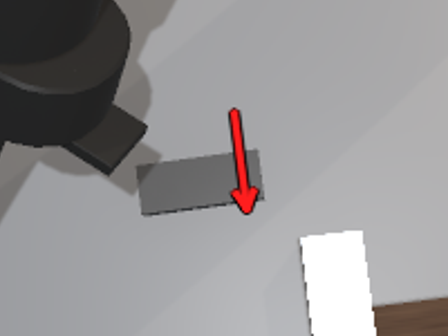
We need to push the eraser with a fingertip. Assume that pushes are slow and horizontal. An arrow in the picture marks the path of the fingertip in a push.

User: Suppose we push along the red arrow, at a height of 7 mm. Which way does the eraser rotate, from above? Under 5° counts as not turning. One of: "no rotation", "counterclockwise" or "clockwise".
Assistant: clockwise
